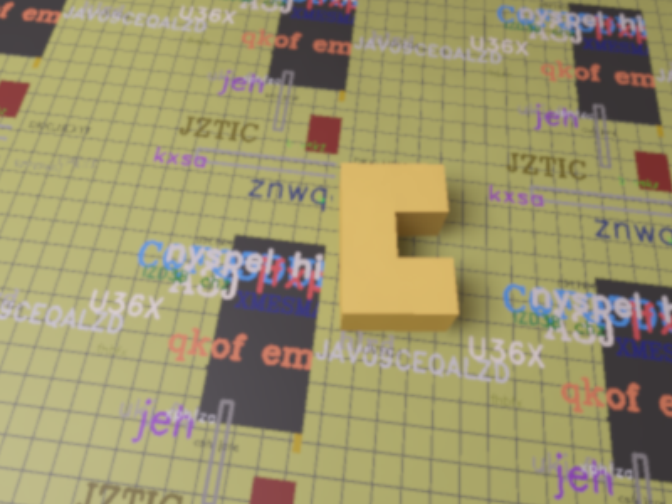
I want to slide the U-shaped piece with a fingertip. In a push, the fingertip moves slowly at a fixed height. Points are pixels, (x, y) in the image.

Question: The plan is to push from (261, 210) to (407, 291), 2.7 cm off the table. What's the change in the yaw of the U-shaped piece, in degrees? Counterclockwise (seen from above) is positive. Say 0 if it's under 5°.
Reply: 38
